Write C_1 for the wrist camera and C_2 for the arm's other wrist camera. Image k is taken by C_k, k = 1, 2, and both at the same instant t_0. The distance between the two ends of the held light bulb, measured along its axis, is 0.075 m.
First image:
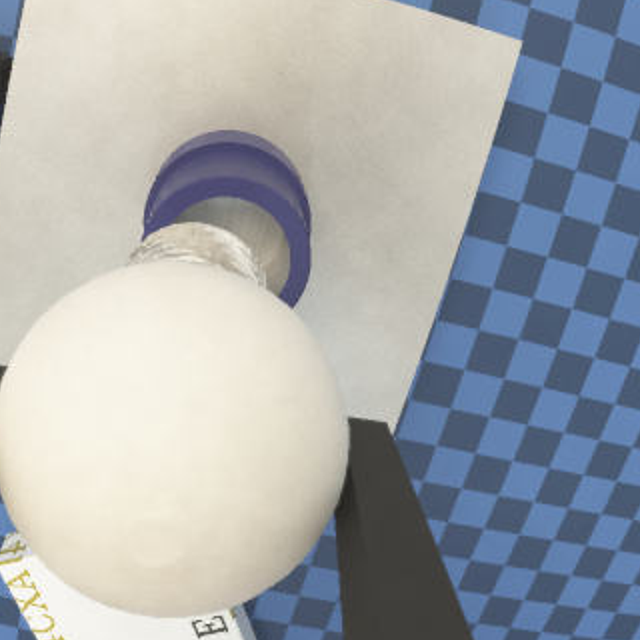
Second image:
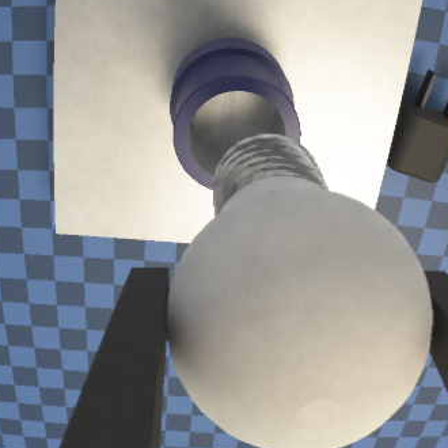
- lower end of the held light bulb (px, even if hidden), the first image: [193, 290]
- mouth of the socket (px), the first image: [225, 260]
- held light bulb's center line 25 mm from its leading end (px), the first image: [184, 346]
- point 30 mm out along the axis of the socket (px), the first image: [222, 313]
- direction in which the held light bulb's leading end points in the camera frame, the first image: [0.04, -0.41, 0.91]
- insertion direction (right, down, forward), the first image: [0.03, -0.41, 0.91]
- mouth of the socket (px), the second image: [237, 137]
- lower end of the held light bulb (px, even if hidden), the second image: [266, 181]
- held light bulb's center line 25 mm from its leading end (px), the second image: [279, 233]
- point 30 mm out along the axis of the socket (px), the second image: [245, 182]
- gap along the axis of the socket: 0.025 m
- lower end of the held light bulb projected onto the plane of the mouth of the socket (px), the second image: [257, 144]
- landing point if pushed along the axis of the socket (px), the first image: [199, 248]
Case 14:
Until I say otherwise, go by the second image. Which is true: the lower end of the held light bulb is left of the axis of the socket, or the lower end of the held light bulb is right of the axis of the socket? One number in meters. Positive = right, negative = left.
+0.005
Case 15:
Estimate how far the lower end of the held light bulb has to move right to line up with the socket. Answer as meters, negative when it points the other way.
-0.005
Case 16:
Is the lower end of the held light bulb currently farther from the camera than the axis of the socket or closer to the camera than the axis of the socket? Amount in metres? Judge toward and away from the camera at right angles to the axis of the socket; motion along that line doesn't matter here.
0.003 m farther
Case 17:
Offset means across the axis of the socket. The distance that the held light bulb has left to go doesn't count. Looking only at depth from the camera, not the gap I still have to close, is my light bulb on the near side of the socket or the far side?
It's on the far side.
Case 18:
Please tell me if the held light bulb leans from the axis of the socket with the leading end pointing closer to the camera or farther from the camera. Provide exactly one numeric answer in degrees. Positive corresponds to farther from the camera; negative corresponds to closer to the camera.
0
